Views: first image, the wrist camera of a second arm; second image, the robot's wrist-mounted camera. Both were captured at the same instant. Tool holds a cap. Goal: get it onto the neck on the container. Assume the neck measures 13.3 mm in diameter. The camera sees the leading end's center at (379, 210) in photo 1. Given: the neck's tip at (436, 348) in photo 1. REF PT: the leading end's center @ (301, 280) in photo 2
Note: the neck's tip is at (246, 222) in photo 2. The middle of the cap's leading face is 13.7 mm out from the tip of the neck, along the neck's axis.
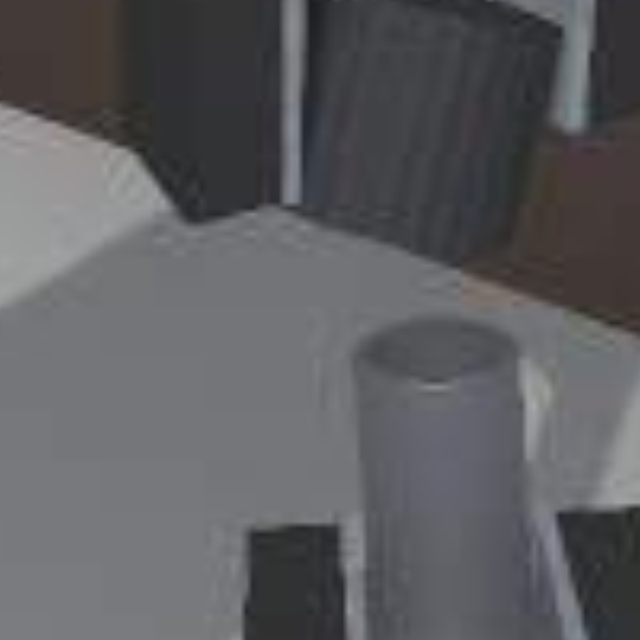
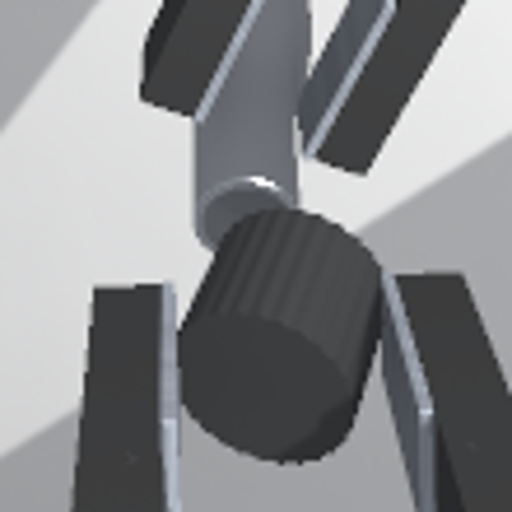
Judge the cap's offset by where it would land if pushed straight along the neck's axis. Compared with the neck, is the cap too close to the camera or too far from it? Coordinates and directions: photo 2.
Too close

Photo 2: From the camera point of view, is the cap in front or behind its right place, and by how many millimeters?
In front, 3.7 mm

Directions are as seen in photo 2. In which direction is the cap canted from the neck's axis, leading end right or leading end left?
right

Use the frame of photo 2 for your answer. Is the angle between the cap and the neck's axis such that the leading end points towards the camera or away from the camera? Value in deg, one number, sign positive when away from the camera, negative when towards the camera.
2
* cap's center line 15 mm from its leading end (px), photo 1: (426, 17)
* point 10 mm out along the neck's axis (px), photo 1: (429, 228)
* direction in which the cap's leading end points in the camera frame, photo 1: [-0.23, 0.97, 0.08]
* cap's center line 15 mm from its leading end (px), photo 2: (264, 377)
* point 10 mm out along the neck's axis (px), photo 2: (248, 282)
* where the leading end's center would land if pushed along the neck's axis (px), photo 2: (296, 198)
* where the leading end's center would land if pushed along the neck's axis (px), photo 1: (389, 383)
